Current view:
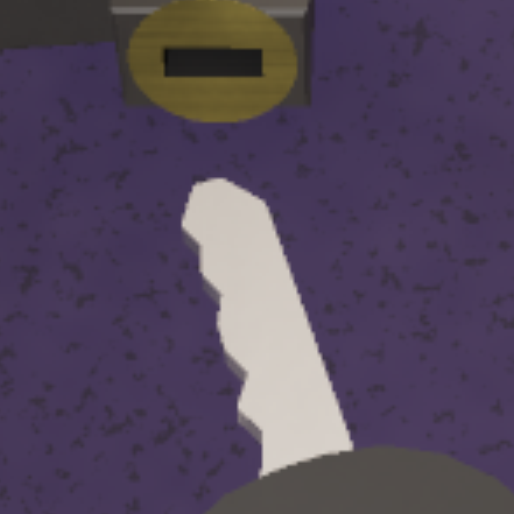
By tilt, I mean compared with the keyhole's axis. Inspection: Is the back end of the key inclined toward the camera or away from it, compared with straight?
The back end is inclined 7° away from the camera.
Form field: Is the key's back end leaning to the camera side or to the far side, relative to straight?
The back end leans 7° to the far side.
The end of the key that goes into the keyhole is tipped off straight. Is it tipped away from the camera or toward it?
toward
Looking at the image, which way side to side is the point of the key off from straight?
Left
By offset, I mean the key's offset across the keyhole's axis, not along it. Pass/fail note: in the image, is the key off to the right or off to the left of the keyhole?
Off to the right
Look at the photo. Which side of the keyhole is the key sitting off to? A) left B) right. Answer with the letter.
B
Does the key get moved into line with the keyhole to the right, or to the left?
left
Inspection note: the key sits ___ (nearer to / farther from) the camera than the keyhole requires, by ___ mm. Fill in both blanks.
Farther from, 3.3 mm
